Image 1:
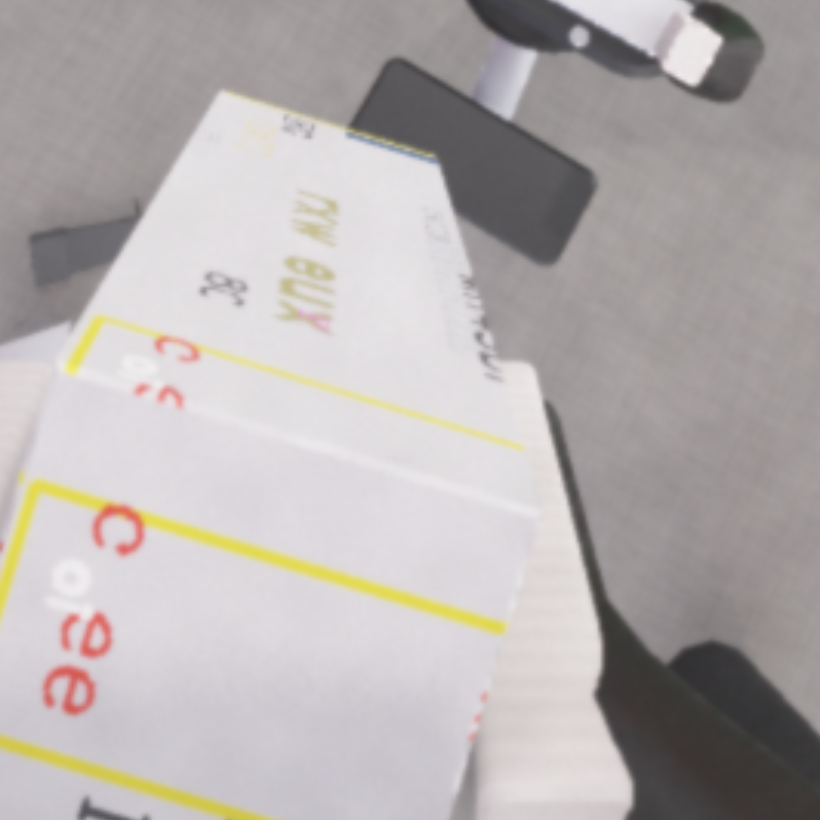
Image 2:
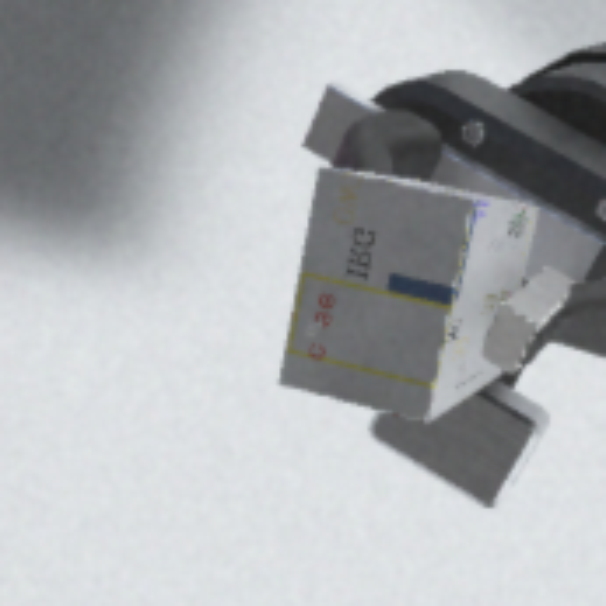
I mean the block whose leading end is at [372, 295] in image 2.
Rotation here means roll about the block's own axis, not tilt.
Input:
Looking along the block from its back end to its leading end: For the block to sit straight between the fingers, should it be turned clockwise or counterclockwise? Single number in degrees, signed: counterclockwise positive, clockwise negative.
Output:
17
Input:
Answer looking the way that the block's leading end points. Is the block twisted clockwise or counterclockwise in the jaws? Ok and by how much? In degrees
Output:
Clockwise, 17°
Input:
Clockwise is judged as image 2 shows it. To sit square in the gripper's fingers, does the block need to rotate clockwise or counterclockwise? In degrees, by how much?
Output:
Clockwise, 17°
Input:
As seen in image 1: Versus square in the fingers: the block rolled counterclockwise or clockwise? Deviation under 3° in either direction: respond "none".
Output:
Clockwise
